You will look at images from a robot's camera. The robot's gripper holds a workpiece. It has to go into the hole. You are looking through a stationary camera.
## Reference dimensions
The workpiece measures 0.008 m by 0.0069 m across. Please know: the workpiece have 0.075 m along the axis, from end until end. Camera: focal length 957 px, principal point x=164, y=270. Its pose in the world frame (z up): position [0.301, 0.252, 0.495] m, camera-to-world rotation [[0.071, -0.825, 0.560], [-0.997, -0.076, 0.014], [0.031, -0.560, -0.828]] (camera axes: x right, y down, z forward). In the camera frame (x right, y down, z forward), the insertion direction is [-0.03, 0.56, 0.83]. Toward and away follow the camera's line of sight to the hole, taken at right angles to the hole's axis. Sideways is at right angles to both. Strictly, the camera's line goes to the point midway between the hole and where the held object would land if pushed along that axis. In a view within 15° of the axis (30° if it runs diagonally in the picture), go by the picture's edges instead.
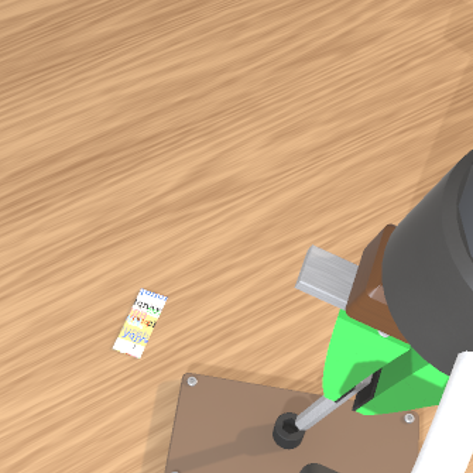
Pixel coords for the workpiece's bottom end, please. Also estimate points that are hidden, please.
x=302, y=423

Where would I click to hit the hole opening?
x=290, y=426

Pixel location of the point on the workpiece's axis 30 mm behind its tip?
x=324, y=405

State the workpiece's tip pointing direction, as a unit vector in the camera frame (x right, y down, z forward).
[-0.22, 0.41, 0.89]

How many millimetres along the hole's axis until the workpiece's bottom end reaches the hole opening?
5 mm

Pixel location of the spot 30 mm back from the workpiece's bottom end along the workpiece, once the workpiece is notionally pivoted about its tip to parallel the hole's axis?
x=311, y=395

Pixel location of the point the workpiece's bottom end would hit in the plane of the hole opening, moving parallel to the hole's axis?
x=300, y=427

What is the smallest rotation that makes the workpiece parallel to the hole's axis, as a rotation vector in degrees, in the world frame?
[-12, 8, 0]

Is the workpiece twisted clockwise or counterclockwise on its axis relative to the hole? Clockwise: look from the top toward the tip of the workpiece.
clockwise

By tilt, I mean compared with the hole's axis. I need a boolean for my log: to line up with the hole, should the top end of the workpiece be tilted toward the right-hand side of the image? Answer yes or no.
no

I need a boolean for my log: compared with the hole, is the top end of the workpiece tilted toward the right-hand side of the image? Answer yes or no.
yes

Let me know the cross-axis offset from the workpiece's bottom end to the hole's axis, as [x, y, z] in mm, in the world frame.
[0.5, 4.8, 0.0]

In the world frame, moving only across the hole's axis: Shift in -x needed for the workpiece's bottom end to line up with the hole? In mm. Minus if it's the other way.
0

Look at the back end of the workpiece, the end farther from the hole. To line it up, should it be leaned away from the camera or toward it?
Away

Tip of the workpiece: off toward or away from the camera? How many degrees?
Away, 5°

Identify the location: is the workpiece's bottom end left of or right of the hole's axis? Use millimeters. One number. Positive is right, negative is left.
5

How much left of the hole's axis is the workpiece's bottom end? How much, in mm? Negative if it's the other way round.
-5

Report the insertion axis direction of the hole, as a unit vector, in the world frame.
[0.00, 0.00, -1.00]

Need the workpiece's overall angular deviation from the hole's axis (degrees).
14°
